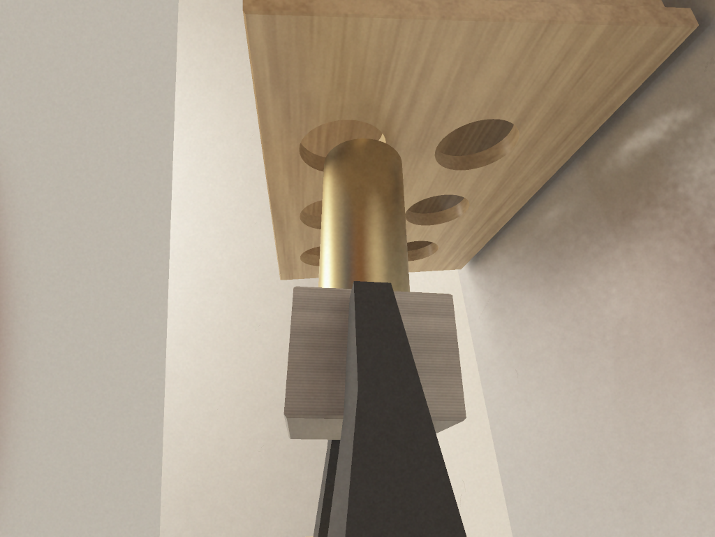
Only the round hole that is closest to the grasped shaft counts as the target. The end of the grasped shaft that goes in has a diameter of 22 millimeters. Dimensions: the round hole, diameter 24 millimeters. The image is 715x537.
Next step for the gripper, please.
Tilt the grasped shaft's tail end 6° right and 8° to the far side, pivoting on its tip. Move the grasped shaft 5.0 mm left and 3.9 mm to the near side. Then guide it straight in.
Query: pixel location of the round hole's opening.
(342, 149)
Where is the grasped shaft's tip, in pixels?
(363, 167)
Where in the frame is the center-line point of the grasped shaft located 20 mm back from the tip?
(363, 226)
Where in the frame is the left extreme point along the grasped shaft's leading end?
(324, 168)
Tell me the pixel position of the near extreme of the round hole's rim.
(338, 120)
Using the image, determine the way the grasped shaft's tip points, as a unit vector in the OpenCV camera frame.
[0.00, -0.88, 0.47]
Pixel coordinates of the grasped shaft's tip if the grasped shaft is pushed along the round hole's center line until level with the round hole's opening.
(361, 154)
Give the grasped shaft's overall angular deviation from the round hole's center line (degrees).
10
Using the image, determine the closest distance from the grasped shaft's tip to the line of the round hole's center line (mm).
6.3
